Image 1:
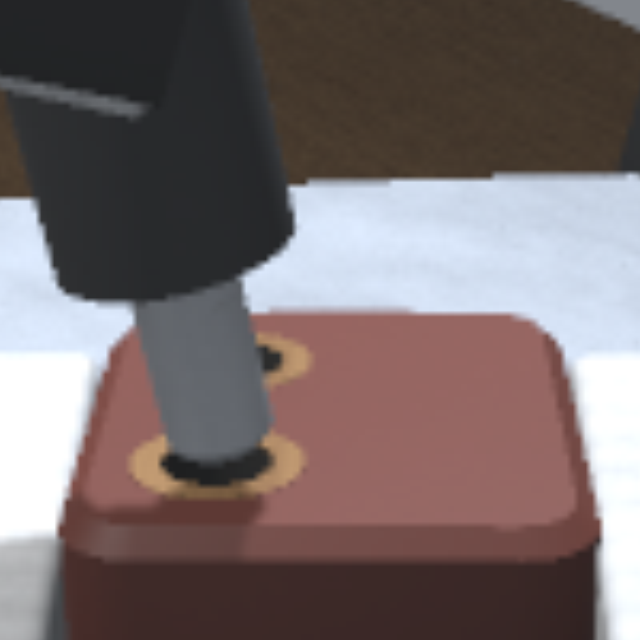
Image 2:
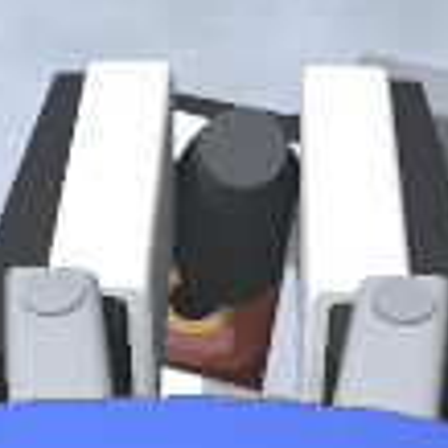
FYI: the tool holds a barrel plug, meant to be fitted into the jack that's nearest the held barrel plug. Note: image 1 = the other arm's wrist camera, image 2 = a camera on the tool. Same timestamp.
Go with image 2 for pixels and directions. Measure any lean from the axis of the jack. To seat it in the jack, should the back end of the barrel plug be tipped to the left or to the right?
left
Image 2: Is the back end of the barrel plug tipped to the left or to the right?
right
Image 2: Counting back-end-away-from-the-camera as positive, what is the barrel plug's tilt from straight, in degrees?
-11 degrees
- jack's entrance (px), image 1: (217,462)
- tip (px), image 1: (223,443)
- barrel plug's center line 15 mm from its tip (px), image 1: (156,171)
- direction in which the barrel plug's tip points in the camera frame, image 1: [0.18, 0.81, 0.55]
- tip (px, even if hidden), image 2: (223,287)
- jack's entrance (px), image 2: (194,298)
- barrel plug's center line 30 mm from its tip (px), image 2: (237,184)
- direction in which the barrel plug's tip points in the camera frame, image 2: [-0.07, 0.31, 0.95]
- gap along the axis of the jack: 3 mm
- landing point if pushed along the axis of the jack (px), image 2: (223,298)
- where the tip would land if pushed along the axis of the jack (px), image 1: (225,489)
